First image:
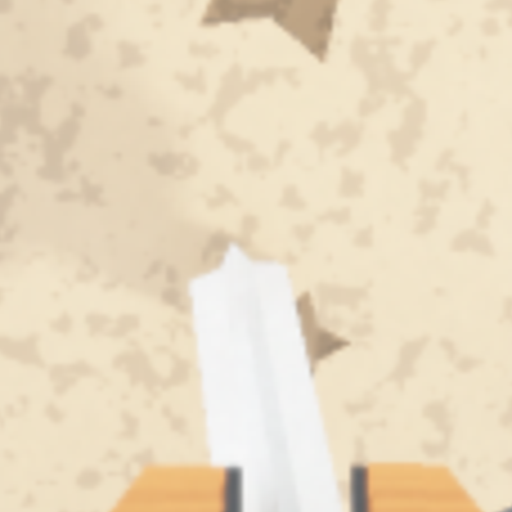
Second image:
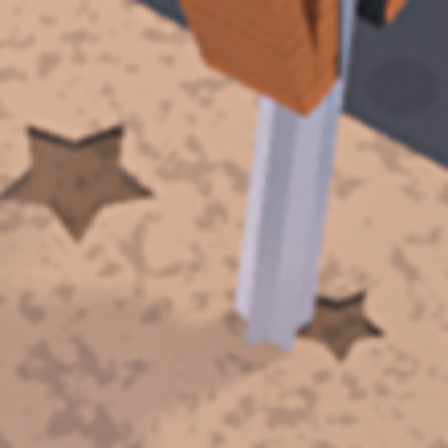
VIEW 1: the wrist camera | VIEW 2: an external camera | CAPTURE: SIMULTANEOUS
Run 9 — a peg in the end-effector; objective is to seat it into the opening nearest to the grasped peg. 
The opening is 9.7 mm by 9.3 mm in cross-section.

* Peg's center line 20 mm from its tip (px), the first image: (259, 393)
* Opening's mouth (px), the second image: (338, 323)
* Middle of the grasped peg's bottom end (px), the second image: (272, 323)
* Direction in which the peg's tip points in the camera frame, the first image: [-0.12, -0.36, 0.93]
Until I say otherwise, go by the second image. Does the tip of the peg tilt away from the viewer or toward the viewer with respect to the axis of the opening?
Toward
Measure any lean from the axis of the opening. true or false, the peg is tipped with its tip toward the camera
true
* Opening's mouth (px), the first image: (289, 344)
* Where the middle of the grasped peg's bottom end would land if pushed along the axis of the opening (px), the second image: (272, 325)
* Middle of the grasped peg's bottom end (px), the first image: (240, 286)
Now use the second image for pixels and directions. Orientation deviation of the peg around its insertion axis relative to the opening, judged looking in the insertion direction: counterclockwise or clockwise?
counterclockwise
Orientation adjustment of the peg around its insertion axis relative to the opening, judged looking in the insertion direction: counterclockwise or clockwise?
clockwise
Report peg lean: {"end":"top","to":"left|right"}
{"end":"top","to":"right"}
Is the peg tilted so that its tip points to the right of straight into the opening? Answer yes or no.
no
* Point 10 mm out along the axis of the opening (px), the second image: (342, 261)
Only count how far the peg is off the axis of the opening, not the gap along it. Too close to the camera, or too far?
Too close.
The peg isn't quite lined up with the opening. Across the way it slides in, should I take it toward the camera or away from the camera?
away
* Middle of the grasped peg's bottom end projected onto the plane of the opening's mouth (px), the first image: (240, 285)
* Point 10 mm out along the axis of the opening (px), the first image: (294, 394)
